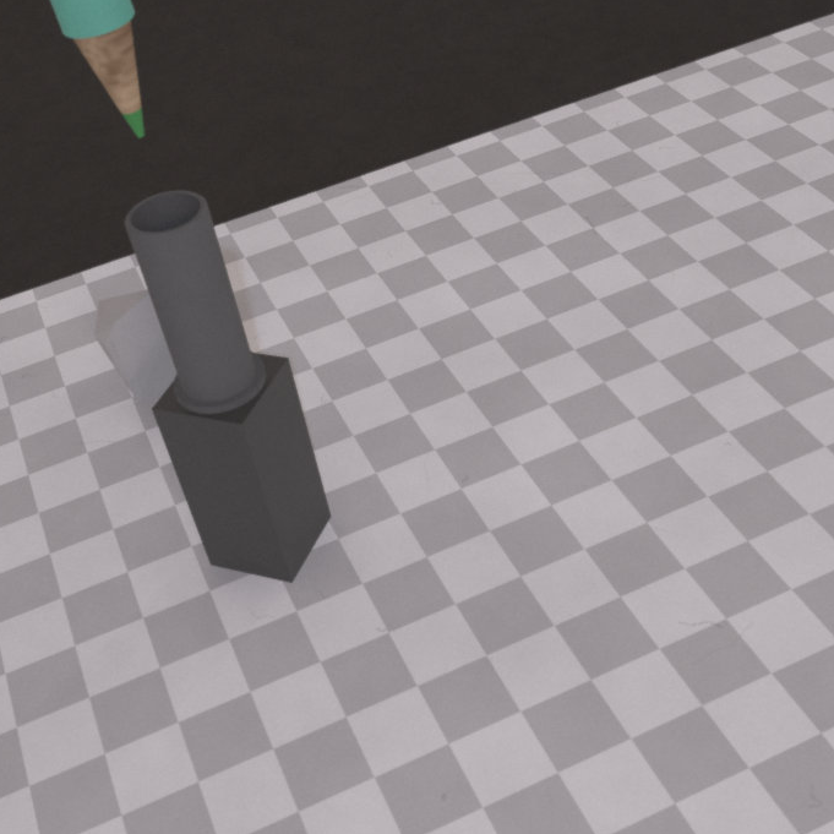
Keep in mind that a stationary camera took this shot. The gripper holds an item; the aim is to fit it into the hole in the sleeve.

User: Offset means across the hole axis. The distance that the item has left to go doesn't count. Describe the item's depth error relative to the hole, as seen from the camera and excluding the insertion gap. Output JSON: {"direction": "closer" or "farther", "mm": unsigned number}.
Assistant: {"direction": "closer", "mm": 1.4}
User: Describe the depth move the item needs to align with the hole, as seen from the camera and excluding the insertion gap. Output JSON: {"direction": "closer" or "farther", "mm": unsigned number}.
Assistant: {"direction": "farther", "mm": 1.4}
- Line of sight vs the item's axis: 66 deg
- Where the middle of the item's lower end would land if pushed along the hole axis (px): x=166, y=215
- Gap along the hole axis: 18.2 mm
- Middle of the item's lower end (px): x=140, y=135
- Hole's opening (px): x=165, y=212
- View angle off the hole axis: 61 deg
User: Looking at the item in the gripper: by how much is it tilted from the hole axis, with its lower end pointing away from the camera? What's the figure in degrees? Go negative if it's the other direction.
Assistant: -1
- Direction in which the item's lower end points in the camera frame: [0.18, 0.73, 0.65]
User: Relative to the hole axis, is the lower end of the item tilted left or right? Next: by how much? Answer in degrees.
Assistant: 2 deg right
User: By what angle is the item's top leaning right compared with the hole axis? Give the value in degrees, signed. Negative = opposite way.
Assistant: -2
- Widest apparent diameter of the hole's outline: 72 px
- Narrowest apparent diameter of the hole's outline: 36 px
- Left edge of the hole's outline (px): x=130, y=222
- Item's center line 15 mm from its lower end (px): x=114, y=64
